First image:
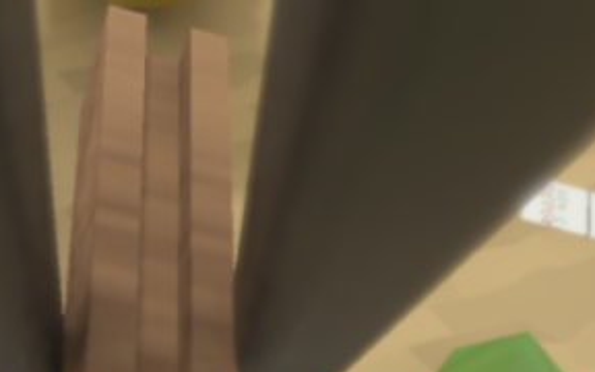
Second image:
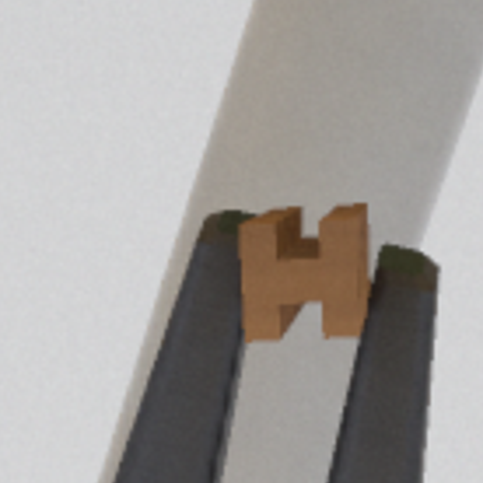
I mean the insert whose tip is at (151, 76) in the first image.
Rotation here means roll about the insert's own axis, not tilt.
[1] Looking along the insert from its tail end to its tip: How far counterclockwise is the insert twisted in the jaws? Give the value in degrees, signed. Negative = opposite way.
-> -15
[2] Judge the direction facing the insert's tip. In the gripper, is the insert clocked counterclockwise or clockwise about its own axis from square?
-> counterclockwise
